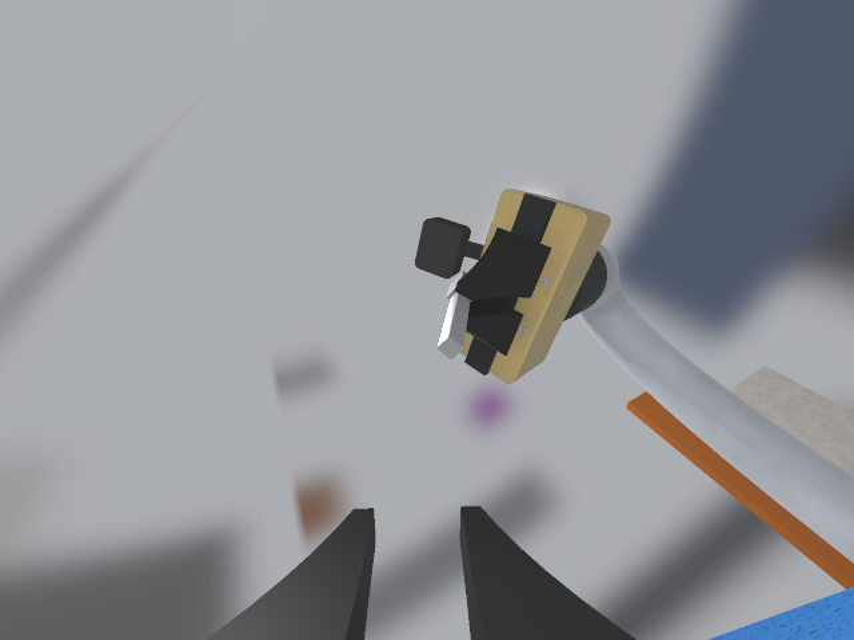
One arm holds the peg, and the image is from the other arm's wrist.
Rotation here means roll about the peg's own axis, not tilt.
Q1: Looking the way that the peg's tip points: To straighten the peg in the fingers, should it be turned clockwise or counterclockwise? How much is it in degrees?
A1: clockwise, 27.4°
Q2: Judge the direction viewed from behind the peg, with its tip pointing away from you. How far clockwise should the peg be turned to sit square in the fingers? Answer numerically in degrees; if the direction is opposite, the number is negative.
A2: +27.4
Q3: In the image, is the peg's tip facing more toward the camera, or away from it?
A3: toward
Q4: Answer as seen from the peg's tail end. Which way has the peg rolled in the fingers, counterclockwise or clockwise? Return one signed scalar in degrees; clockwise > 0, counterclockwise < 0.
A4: -27.4
